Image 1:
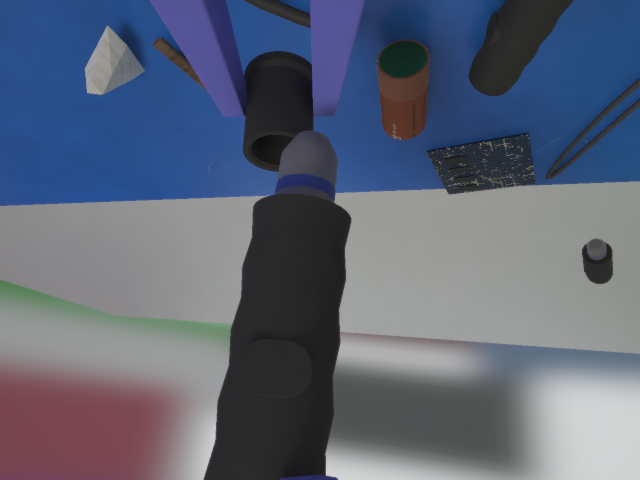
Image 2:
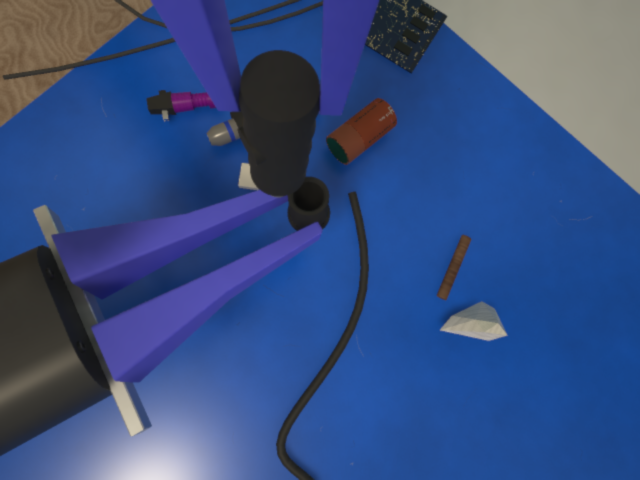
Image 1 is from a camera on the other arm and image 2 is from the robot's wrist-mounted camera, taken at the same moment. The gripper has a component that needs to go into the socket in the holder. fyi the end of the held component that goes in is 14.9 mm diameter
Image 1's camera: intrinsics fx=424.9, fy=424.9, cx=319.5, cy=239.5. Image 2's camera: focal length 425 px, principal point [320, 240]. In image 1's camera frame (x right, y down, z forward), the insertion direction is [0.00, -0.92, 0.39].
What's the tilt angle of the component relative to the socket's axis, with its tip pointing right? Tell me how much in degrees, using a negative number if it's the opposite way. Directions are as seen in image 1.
6
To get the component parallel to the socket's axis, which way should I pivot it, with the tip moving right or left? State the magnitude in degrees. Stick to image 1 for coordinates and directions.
6° left
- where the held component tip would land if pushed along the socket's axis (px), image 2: [278, 189]
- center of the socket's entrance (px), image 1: [278, 153]
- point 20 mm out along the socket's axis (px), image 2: [308, 178]
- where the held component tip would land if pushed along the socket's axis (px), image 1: [312, 128]
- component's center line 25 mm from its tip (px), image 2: [278, 167]
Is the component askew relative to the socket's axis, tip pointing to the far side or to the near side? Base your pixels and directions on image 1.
near side
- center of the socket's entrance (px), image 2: [308, 195]
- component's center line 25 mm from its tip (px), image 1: [300, 227]
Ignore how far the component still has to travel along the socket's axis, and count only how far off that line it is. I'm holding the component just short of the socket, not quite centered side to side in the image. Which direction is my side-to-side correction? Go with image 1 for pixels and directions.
Leftward.
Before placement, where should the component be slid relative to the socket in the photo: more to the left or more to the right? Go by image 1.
It should be slid more to the left.
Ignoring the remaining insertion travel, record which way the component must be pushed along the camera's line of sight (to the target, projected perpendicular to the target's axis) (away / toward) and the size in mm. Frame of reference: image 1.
Away, 11.8 mm
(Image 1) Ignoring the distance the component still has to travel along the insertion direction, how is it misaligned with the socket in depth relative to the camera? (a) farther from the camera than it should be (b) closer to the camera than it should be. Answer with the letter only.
b
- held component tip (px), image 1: [312, 140]
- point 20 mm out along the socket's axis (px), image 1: [275, 214]
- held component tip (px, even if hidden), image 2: [277, 186]
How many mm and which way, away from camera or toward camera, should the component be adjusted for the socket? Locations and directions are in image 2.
4.9 mm toward the camera.
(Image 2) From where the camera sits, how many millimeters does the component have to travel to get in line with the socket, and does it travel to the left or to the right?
14.2 mm, to the right
